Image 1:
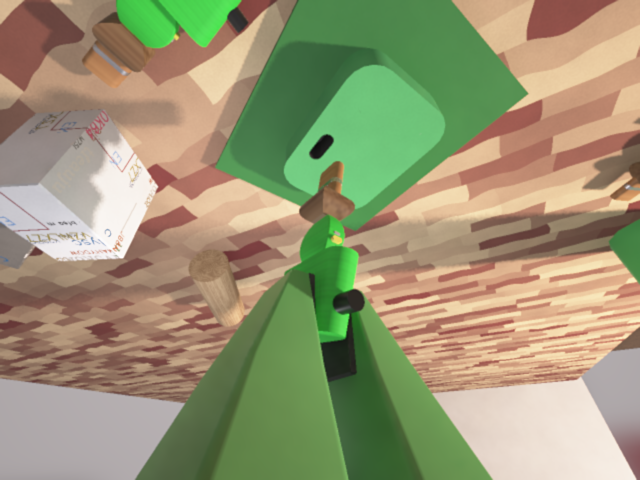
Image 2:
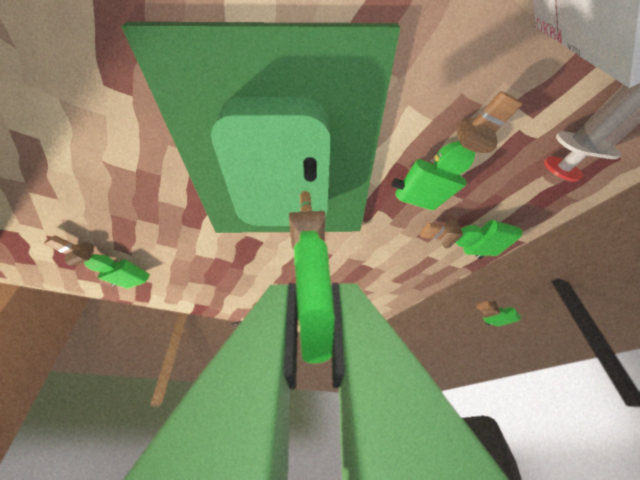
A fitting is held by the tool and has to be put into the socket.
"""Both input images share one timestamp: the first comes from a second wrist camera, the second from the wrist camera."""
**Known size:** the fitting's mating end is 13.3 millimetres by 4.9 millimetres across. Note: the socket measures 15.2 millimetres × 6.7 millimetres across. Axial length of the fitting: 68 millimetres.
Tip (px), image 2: [305, 202]
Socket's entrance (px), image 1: [321, 147]
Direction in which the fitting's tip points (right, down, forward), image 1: [0.13, -0.84, 0.52]
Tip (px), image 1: [331, 170]
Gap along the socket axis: 18.8 mm

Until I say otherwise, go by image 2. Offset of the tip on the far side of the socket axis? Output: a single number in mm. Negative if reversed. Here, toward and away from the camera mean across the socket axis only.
3.9

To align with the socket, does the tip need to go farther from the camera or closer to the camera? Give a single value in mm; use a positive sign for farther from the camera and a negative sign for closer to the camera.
-3.9
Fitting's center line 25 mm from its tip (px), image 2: [308, 238]
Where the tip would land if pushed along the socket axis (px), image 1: [330, 143]
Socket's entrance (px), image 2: [310, 169]
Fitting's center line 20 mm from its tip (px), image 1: [326, 208]
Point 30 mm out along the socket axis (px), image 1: [323, 192]
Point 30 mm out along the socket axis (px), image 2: [310, 214]
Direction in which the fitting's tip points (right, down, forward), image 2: [-0.09, -0.67, 0.74]
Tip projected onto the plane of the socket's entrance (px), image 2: [305, 176]

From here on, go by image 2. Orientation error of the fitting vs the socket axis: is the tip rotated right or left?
Left

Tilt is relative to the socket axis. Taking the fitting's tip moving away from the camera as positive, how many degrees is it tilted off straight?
10°

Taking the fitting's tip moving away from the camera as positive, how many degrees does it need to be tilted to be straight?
-10°

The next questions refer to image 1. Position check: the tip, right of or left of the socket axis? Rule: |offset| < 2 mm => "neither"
Right

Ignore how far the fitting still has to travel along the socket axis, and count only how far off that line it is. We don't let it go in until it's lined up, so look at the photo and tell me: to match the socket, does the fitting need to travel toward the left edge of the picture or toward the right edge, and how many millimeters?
Toward the left edge, 4.2 mm
